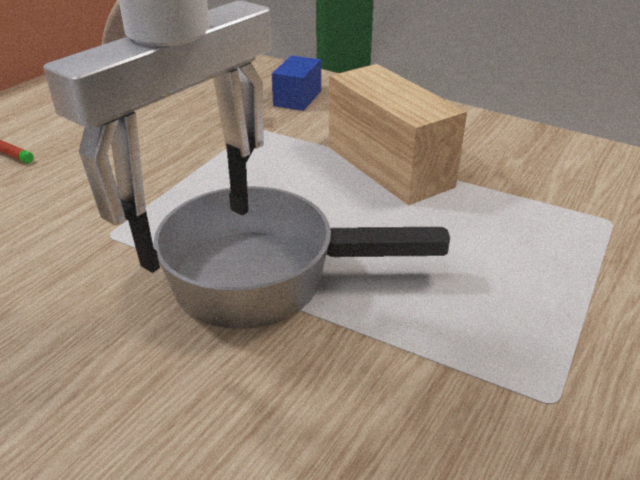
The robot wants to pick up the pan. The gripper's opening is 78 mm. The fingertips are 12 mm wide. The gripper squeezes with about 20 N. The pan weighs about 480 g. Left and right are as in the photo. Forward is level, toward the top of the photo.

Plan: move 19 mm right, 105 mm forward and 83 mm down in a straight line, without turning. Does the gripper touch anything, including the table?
Yes.
